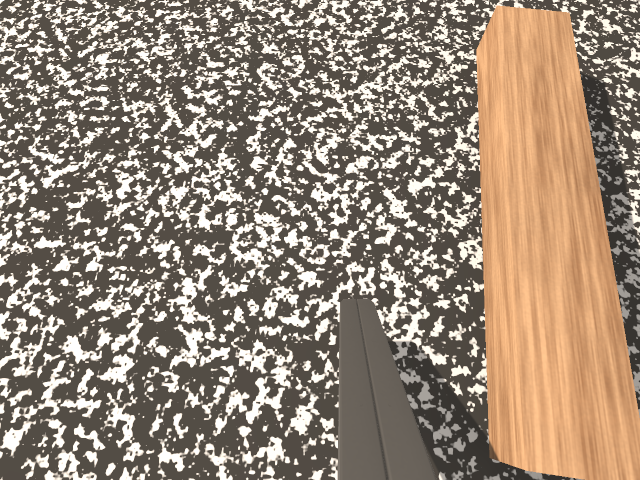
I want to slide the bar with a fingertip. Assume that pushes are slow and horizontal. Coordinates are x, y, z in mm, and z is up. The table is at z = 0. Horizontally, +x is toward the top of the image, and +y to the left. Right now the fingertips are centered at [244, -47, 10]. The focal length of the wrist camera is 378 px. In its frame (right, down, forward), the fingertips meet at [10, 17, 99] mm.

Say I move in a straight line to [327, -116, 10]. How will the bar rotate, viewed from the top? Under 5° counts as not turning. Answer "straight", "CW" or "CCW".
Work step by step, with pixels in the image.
The push goes from [356, 304] to [543, 70].
In the image, it goes mostly up.
The center of mass is at [535, 199].
The push's line passes left of the center of mass.
Pushing up, left of the center of mass, turns it clockwise.
Answer: CW

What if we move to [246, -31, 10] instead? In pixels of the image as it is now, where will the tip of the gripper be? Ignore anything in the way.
[294, 296]
